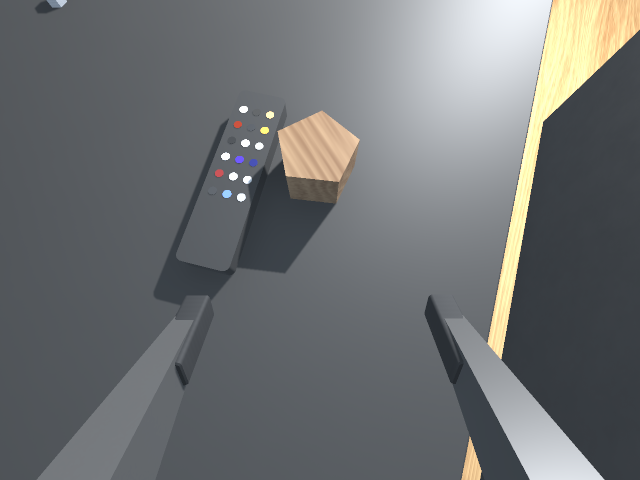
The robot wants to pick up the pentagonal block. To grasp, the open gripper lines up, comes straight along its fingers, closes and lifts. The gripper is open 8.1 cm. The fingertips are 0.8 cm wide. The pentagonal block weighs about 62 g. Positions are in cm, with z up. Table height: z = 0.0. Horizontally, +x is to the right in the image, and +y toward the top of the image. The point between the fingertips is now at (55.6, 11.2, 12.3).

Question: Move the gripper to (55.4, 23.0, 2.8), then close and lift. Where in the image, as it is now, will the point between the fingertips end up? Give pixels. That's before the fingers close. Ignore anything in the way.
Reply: (317, 162)

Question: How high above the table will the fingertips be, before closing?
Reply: 2.8 cm

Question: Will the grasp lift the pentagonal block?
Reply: Yes
